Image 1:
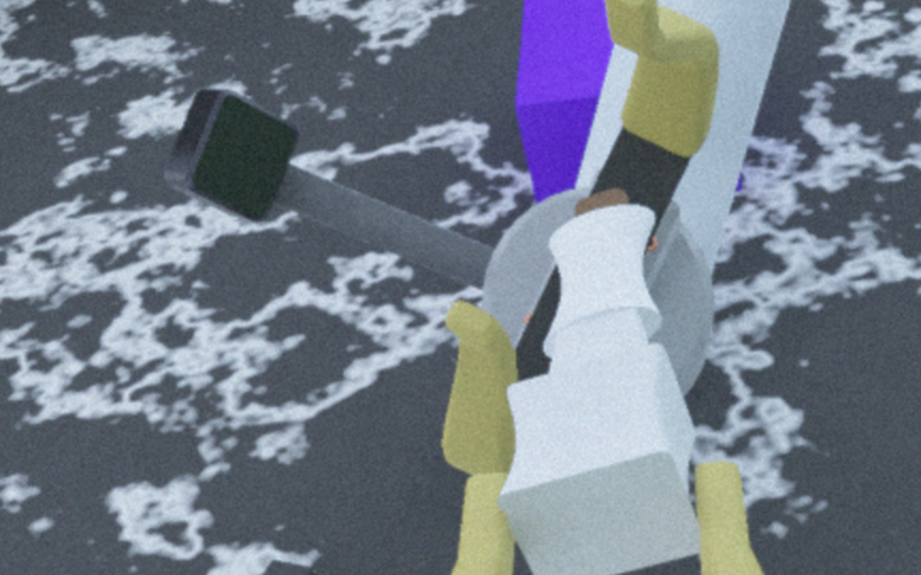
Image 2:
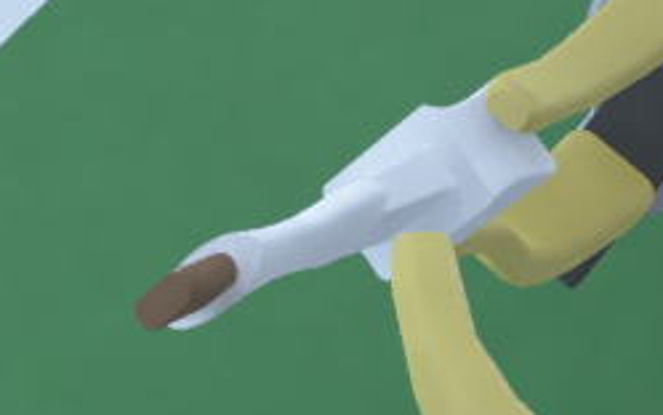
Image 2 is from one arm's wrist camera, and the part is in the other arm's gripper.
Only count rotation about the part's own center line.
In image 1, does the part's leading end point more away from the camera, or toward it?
away
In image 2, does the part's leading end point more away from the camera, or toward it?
toward
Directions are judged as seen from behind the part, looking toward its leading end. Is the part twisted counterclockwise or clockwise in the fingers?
counterclockwise
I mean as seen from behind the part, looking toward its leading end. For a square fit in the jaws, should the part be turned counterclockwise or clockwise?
clockwise
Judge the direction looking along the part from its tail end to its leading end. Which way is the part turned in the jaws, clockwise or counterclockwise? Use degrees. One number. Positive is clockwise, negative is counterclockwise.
-15.2
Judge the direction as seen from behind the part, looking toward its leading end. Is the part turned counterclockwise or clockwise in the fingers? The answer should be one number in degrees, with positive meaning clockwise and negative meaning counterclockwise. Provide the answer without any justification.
-15.2
